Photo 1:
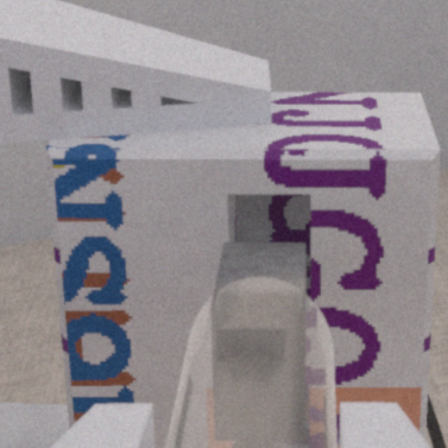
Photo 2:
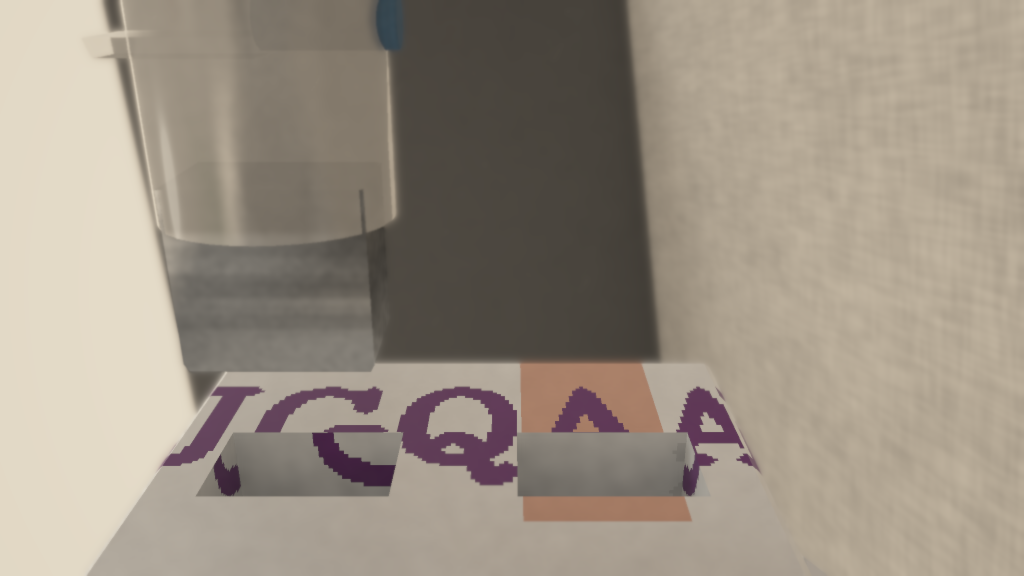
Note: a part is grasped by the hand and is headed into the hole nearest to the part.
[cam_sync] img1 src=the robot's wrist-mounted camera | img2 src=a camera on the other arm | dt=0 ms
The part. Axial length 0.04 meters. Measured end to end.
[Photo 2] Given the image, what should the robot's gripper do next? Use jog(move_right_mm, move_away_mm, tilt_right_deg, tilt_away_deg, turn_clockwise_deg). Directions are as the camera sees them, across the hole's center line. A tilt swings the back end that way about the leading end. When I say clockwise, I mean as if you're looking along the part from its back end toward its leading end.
jog(0.0, 0.0, 0, 0, 0)
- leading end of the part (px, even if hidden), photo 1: (265, 300)
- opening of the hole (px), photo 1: (269, 254)
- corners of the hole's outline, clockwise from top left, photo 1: (227, 194), (310, 194), (310, 311), (230, 311)
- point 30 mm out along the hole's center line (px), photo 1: (255, 419)
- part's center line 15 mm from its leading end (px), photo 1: (258, 386)
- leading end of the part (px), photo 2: (293, 348)
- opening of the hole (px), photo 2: (306, 462)
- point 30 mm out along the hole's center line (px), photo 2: (265, 83)
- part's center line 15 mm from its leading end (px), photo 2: (272, 153)
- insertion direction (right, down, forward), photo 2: [0.00, 0.93, 0.37]
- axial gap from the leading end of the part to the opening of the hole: 10.2 mm
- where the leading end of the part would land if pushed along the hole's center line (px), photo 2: (306, 462)
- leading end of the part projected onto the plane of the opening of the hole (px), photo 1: (269, 254)
